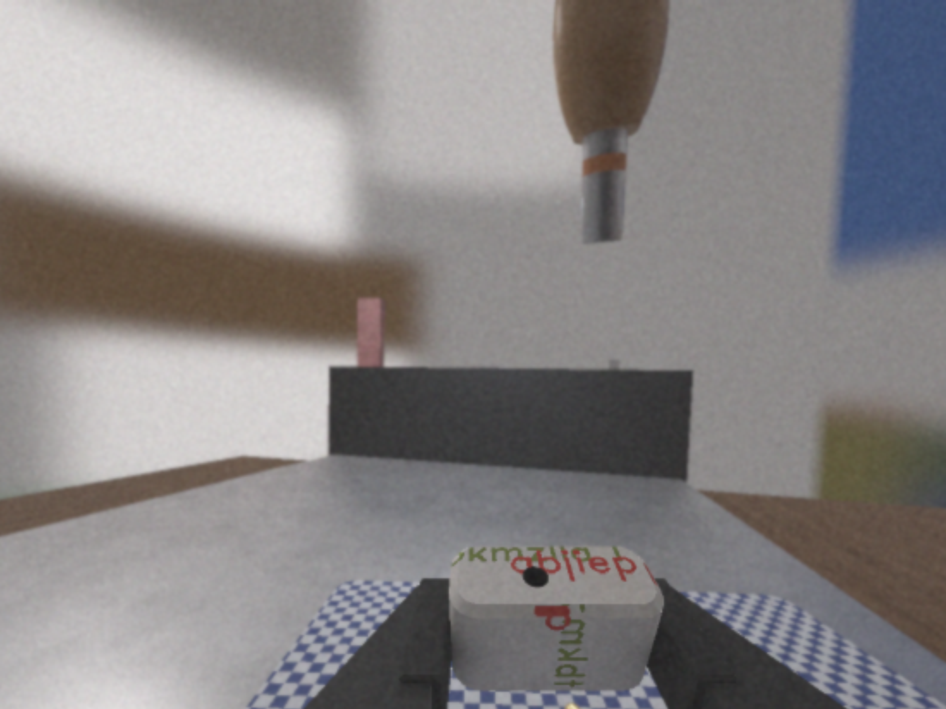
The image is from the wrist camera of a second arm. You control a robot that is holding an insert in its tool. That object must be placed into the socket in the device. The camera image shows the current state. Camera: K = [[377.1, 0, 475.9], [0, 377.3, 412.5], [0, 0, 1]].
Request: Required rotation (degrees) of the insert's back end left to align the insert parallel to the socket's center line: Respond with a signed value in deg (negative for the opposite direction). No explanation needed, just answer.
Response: -5

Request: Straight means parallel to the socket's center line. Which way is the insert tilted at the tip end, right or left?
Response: Right

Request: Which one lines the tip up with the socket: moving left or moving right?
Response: Left

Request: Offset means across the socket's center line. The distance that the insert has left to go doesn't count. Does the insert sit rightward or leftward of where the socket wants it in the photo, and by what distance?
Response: Rightward, 3.8 mm

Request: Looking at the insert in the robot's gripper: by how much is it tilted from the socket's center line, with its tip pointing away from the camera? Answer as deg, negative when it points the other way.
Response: -1

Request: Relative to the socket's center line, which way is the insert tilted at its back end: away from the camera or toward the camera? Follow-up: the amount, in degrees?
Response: 1 deg away

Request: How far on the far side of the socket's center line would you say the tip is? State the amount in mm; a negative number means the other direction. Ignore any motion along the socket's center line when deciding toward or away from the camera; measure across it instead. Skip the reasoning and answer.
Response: -6.9

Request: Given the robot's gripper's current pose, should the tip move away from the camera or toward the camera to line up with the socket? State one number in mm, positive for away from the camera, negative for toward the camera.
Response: 6.9

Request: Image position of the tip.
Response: (601, 242)

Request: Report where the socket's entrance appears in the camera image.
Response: (535, 576)

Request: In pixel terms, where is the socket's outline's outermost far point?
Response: (536, 567)

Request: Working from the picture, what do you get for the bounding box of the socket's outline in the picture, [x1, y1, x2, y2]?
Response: [522, 566, 548, 587]

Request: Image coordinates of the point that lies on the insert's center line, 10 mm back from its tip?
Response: (605, 116)

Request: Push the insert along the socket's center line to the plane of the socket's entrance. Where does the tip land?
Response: (555, 616)

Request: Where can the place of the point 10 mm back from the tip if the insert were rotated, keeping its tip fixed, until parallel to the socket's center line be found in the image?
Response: (617, 114)
